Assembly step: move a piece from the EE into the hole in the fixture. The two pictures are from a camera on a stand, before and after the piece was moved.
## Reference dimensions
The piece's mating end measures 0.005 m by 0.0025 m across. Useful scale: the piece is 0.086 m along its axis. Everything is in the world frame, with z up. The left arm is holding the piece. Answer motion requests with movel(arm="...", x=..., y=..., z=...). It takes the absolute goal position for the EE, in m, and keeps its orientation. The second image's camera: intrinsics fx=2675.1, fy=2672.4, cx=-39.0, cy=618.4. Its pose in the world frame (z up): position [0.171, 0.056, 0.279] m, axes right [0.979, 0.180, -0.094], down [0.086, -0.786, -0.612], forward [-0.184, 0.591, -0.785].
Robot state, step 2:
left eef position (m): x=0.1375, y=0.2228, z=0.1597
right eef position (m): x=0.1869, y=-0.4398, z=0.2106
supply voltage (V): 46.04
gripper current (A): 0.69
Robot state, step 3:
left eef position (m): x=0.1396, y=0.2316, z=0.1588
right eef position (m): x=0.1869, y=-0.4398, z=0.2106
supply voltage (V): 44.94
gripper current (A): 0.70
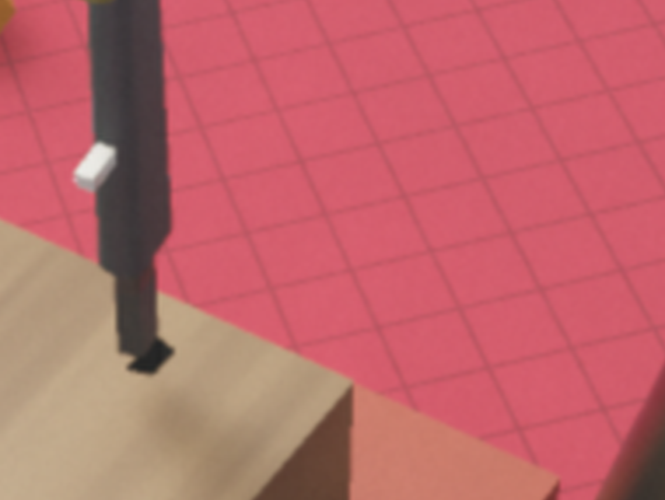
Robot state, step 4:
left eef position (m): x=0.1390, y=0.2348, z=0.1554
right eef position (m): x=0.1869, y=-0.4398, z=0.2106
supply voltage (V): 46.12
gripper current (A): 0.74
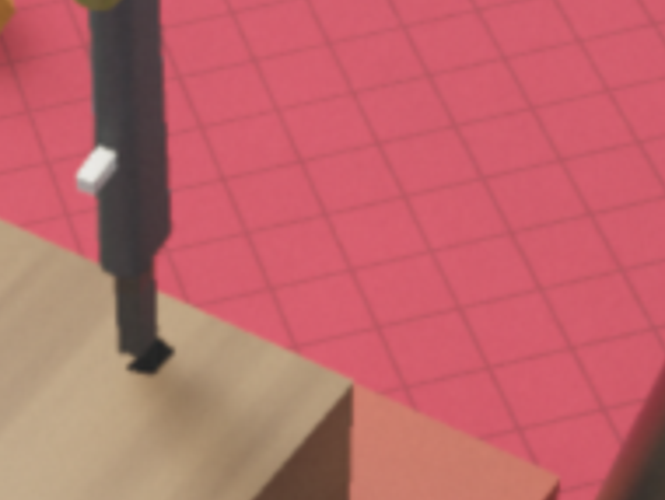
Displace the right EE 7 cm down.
movel(arm="right", x=0.1869, y=-0.4398, z=0.1406)
